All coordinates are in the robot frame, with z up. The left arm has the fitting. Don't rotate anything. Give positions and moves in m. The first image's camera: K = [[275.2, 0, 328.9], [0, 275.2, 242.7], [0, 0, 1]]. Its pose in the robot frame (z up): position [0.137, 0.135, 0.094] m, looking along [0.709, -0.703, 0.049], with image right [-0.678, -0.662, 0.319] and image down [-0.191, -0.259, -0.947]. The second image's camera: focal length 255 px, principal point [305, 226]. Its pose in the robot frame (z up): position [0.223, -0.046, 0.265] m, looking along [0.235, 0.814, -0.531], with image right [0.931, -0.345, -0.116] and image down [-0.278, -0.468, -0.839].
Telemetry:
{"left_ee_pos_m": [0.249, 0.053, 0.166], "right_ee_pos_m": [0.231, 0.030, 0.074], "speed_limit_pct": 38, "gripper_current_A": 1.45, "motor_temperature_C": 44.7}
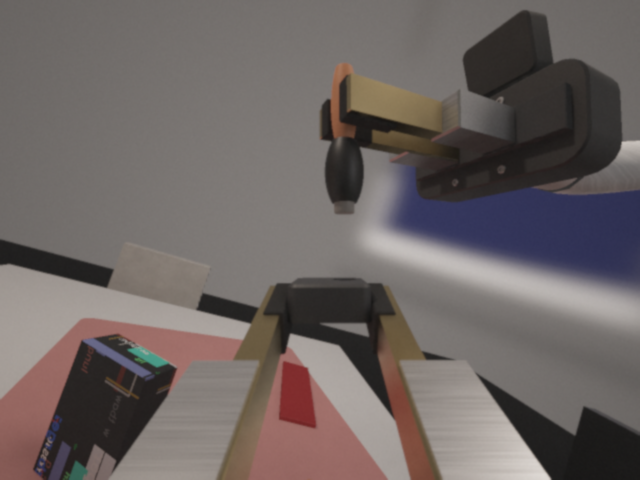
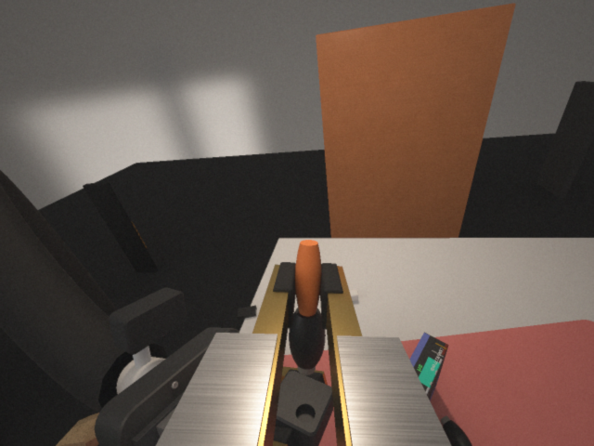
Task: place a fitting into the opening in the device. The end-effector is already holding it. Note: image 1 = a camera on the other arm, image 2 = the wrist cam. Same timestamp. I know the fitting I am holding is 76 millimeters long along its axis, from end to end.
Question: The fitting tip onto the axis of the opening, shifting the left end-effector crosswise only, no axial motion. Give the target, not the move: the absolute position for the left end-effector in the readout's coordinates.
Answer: [0.249, 0.053, 0.166]
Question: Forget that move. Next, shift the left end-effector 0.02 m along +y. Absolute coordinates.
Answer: [0.249, 0.073, 0.166]
